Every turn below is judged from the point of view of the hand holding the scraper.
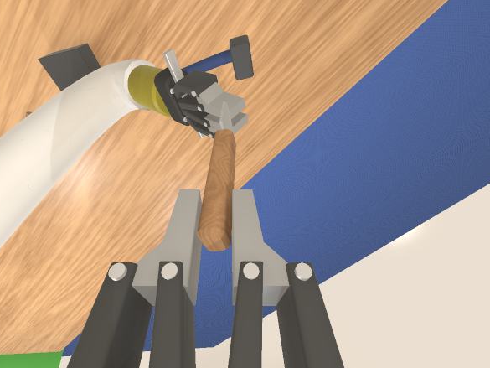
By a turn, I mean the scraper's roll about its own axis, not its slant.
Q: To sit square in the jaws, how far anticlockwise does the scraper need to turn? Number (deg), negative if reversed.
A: -14
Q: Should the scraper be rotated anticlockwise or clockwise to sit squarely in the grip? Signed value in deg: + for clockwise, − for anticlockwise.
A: 14
